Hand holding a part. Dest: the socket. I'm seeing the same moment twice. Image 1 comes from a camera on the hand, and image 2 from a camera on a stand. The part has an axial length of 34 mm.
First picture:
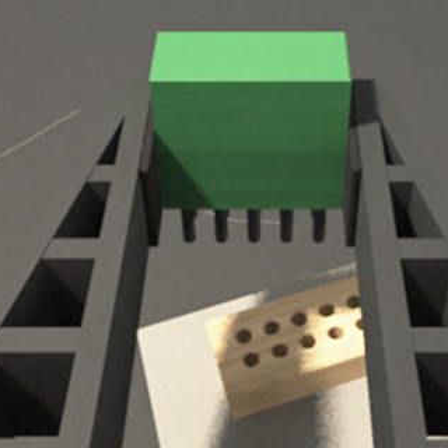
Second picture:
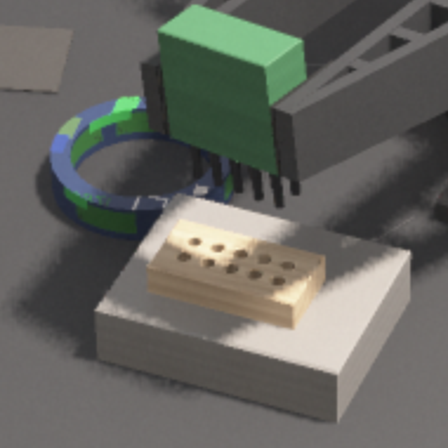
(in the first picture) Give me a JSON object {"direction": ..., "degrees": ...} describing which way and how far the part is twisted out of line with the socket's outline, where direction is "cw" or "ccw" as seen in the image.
{"direction": "cw", "degrees": 16}
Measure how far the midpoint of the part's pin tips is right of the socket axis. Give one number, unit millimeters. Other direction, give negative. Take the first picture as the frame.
-5.1
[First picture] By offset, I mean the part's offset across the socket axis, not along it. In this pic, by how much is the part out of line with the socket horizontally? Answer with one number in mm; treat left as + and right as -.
+5.1 mm
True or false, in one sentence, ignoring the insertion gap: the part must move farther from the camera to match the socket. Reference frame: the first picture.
False, it must not move farther from the camera.
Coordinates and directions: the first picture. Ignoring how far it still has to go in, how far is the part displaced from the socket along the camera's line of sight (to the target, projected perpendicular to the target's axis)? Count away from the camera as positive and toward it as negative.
+3.4 mm
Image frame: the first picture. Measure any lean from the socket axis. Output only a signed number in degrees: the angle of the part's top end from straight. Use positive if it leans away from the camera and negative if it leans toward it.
-2
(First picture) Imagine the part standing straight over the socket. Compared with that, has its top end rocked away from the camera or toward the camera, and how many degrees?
Toward the camera, 2 degrees.
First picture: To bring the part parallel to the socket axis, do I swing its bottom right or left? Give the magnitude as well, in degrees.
7° right
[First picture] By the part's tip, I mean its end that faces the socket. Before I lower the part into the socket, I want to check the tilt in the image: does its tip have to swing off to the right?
Yes
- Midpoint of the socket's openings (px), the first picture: (303, 329)
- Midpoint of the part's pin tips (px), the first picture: (254, 226)
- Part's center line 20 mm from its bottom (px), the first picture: (252, 132)
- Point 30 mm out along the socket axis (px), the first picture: (284, 207)
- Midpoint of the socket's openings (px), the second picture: (235, 260)
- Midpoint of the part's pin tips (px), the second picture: (246, 184)
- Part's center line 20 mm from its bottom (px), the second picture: (236, 97)
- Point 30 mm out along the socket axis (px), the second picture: (233, 140)
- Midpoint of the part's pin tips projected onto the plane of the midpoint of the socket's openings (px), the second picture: (248, 278)
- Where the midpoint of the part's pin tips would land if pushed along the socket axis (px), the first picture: (272, 318)
